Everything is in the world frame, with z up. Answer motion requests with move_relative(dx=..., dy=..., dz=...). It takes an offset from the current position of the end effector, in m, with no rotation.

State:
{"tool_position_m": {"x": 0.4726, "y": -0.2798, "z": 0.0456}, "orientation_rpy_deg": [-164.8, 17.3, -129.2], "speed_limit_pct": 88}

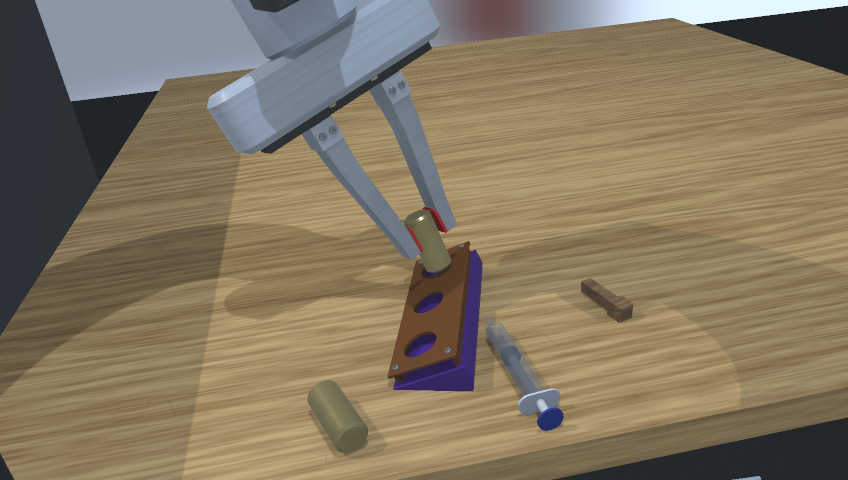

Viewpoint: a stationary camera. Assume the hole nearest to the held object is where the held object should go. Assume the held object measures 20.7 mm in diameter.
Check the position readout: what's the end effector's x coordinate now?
0.4726
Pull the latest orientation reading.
[-164.8, 17.3, -129.2]
